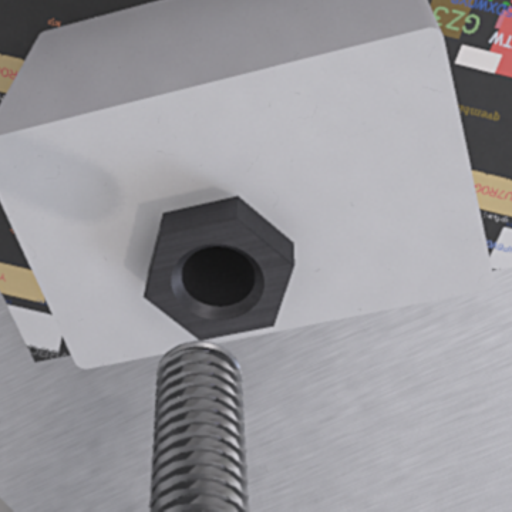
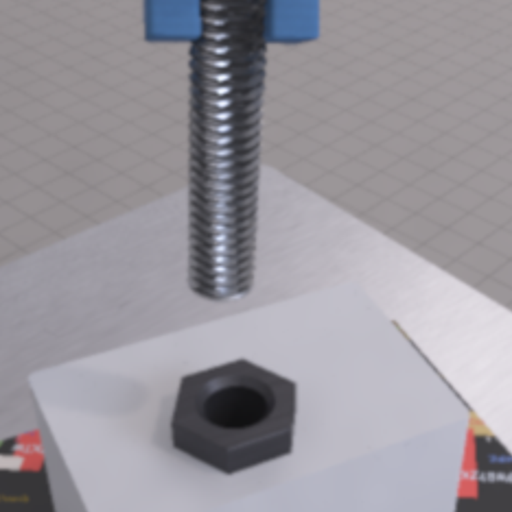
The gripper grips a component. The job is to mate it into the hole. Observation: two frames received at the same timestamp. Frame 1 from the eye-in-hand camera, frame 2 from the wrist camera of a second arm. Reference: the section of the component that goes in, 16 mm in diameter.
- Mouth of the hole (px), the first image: (217, 282)
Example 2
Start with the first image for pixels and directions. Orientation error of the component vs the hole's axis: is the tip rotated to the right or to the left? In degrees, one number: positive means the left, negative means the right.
4
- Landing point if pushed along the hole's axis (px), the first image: (209, 262)
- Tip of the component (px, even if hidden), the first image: (199, 371)
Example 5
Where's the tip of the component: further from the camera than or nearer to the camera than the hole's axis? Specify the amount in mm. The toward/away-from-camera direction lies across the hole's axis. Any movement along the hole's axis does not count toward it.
Nearer, 5 mm
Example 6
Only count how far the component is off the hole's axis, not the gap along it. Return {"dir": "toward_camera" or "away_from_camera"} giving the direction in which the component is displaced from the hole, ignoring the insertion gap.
{"dir": "toward_camera"}
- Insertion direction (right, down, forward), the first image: [0.06, -0.45, 0.89]
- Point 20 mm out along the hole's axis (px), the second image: (232, 341)
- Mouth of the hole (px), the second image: (235, 401)
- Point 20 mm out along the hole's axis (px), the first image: (213, 344)
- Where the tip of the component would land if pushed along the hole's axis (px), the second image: (225, 388)
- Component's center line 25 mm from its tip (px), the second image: (223, 193)
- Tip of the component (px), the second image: (220, 283)
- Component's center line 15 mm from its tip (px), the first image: (199, 433)
